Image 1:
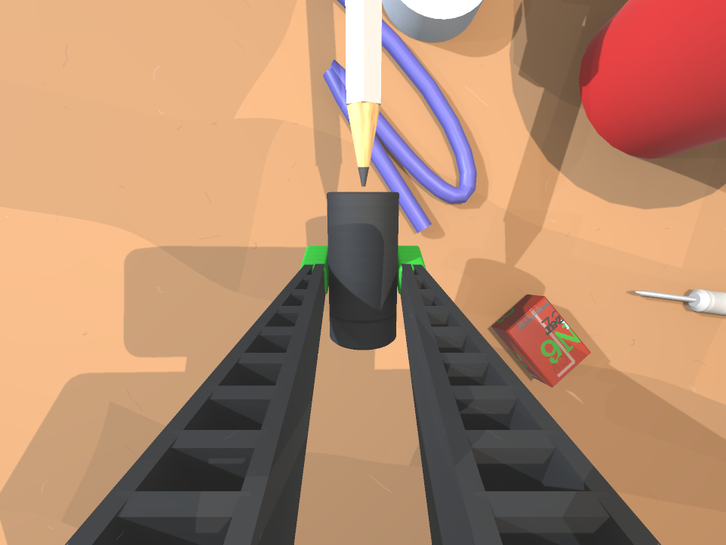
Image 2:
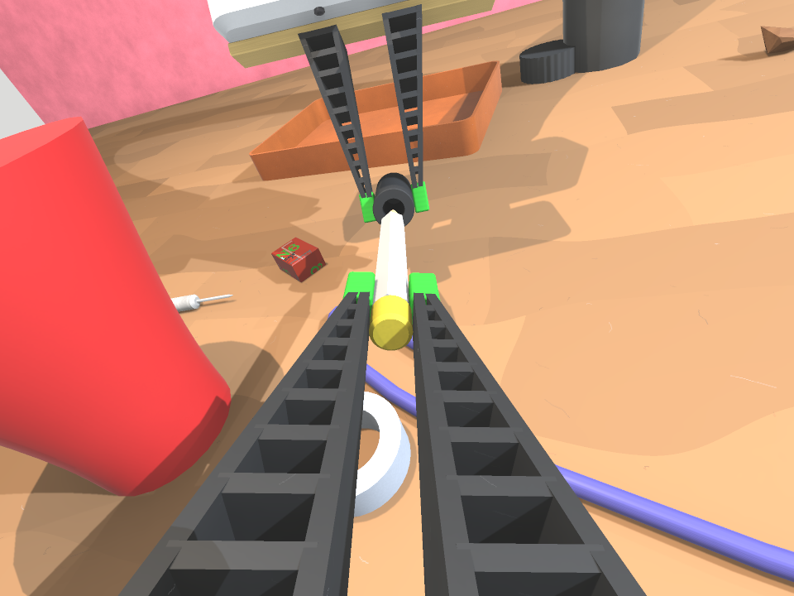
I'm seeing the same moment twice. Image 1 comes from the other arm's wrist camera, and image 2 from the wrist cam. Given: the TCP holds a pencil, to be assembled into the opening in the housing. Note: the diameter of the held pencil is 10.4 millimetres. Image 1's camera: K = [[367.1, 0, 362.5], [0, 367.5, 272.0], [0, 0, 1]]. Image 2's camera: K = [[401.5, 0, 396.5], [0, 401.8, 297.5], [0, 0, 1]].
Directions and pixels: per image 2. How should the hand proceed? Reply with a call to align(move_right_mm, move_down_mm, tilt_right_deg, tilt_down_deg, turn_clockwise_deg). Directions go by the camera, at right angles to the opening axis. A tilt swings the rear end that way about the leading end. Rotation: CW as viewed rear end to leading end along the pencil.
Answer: align(0.2, 0.0, 0, 0, 0)
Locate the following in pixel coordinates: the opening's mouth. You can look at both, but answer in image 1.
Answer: [363, 192]
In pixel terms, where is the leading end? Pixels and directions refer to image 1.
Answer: [363, 186]
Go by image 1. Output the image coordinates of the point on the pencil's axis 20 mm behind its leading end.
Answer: [363, 109]
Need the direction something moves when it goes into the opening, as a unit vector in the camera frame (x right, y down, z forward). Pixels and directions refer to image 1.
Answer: [0.00, 0.97, 0.22]
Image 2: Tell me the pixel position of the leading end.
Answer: [393, 210]
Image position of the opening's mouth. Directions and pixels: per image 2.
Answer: [393, 209]
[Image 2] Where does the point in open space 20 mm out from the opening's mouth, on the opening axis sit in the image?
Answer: [393, 221]
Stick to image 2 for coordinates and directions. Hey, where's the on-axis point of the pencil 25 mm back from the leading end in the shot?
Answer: [392, 225]
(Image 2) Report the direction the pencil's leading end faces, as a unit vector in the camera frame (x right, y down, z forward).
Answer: [0.00, -0.45, 0.89]
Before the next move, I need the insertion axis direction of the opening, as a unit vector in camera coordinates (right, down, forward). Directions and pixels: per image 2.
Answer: [0.00, -0.45, 0.89]
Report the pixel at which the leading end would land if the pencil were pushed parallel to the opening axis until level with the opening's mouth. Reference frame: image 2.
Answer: [393, 209]
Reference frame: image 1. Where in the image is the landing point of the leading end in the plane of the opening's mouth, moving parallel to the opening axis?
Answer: [363, 192]
